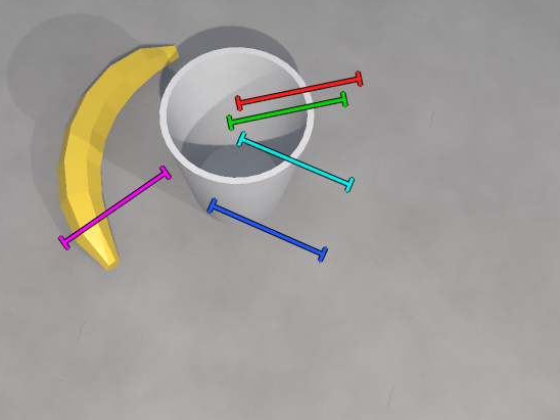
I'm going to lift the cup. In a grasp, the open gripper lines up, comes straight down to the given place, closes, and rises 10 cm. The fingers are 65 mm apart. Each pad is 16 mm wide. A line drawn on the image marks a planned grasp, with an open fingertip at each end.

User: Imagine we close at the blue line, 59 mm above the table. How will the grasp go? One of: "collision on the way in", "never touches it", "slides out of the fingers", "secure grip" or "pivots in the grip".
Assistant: collision on the way in
